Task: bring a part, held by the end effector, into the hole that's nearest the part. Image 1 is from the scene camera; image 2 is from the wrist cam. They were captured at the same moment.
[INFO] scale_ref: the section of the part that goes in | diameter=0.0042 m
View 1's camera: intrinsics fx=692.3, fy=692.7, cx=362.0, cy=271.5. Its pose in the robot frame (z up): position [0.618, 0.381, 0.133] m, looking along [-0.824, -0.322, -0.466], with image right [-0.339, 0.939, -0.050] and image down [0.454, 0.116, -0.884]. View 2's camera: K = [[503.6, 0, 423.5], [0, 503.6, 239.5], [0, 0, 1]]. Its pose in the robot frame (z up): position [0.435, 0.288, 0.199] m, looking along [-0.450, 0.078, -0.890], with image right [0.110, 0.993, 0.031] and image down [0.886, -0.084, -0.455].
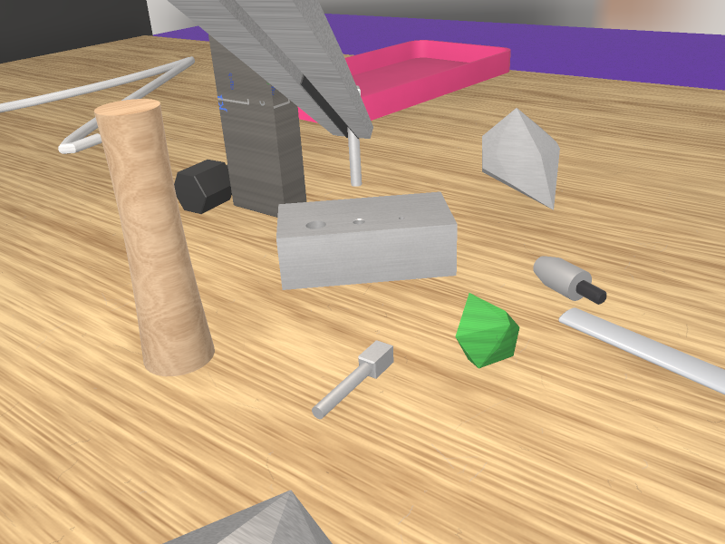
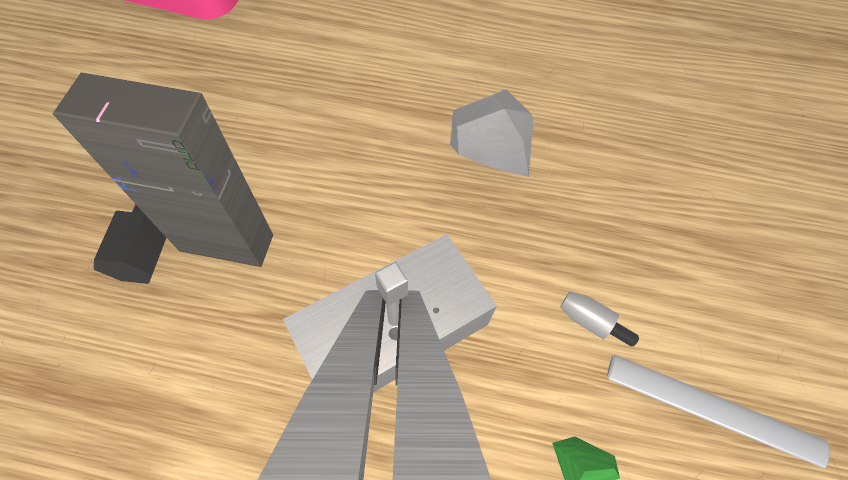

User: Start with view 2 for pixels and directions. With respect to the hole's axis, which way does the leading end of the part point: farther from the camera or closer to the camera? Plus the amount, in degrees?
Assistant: 0°
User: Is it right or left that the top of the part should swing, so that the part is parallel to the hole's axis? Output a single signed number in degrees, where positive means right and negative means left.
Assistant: 0
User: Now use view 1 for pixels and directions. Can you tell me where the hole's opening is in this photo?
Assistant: (358, 221)
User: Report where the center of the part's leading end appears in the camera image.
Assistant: (356, 184)
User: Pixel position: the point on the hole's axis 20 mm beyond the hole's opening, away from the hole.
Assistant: (356, 173)
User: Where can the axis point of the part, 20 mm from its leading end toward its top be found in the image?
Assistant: (353, 134)
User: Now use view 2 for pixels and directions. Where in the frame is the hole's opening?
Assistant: (395, 333)
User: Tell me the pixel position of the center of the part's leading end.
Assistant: (394, 319)
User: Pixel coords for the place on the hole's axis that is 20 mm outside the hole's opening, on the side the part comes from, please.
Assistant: (394, 315)
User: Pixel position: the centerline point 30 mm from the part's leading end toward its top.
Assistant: (391, 286)
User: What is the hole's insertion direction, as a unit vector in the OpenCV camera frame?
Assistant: [-0.03, 0.46, 0.89]
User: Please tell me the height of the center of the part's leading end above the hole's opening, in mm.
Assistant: 16 mm
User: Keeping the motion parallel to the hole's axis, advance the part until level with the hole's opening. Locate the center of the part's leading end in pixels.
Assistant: (395, 333)
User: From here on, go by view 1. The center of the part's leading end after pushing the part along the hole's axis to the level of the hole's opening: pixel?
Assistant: (358, 221)
